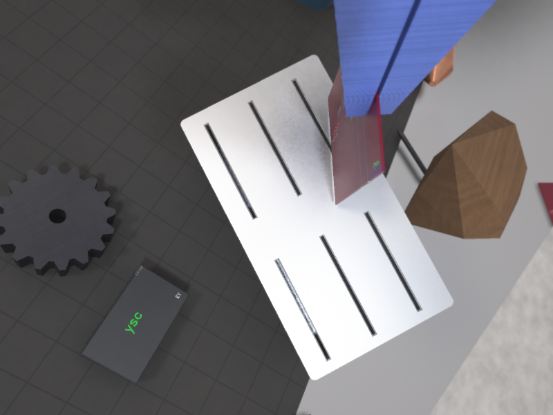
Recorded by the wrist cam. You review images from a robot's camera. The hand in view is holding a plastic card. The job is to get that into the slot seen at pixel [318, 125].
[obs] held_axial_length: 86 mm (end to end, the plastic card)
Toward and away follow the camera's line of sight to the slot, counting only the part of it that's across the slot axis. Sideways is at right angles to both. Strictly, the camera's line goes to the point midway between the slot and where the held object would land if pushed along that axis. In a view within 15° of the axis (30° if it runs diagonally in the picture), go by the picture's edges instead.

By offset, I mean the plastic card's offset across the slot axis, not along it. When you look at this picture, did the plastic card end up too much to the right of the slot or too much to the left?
right
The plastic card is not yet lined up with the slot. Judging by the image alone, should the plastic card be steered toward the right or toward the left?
Toward the left
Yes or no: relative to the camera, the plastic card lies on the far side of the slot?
No
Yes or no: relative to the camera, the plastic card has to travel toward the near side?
No
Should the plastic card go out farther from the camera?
Yes
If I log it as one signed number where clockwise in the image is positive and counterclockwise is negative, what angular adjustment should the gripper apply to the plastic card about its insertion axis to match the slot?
-24°
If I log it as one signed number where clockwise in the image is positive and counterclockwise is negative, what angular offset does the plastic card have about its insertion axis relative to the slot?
24°
